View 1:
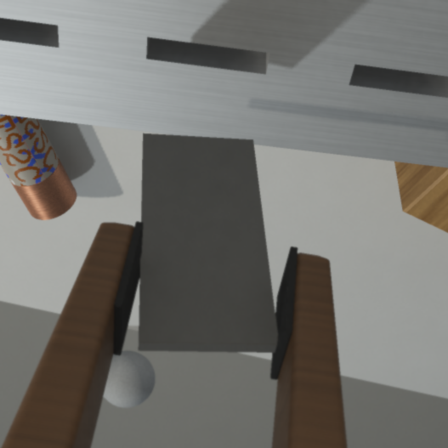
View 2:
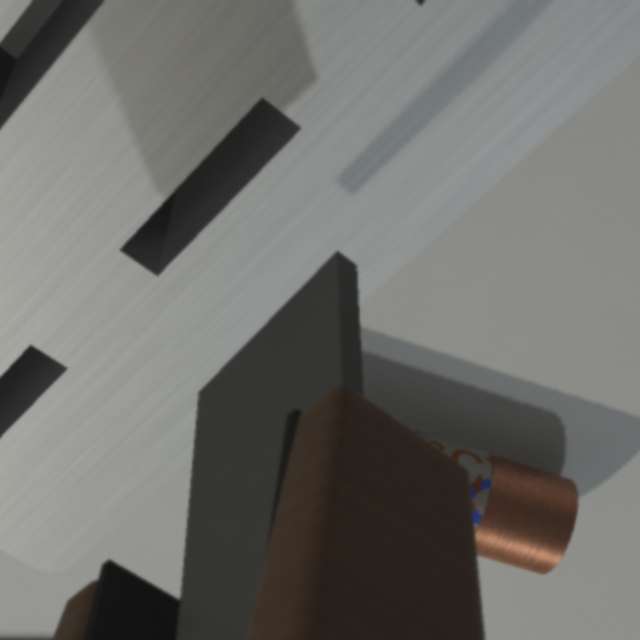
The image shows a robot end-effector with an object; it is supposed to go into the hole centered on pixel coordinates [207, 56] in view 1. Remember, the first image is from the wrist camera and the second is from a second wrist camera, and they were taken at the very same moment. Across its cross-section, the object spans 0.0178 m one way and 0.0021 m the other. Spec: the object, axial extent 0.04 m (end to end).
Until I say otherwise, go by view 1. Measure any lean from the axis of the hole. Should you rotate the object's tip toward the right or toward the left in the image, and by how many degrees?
Toward the right, 5°

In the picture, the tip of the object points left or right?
left

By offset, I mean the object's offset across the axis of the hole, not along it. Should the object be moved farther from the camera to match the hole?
No

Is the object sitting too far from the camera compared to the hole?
Yes

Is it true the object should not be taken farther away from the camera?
Yes
